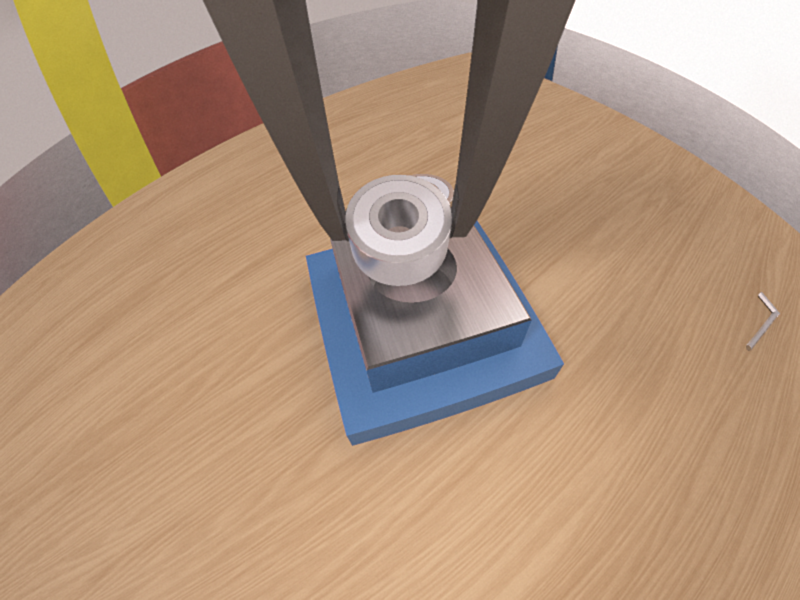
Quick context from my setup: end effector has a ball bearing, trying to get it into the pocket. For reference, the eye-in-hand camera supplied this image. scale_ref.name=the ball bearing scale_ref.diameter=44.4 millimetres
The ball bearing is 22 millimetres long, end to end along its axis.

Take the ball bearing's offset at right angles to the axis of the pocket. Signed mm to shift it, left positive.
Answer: -5.6 mm
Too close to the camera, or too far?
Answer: Too close.
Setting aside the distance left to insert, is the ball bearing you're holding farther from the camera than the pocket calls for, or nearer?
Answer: Nearer
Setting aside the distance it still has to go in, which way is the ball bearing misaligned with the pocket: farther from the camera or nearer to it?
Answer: Nearer
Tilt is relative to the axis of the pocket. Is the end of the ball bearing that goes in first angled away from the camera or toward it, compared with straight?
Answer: away
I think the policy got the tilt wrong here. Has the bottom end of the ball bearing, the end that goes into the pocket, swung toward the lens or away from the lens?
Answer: away
